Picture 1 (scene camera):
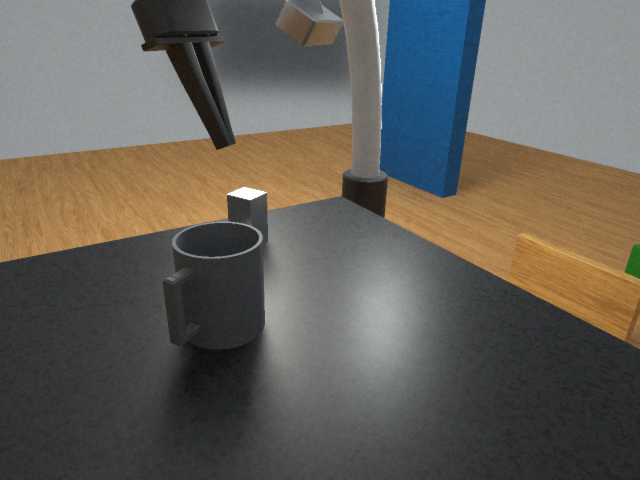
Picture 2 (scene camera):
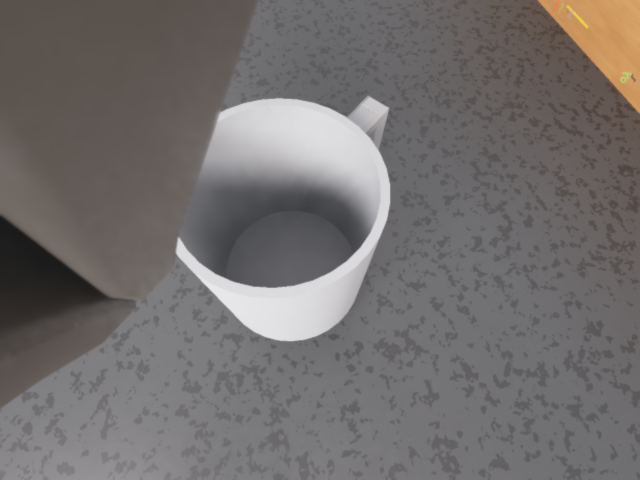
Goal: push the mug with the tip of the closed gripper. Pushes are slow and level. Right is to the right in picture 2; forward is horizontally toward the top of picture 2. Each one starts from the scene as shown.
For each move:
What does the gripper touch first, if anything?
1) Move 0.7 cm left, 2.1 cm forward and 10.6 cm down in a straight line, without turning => The mug
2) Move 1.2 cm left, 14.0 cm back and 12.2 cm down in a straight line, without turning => The stepped solid steel block
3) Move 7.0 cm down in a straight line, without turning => Nothing
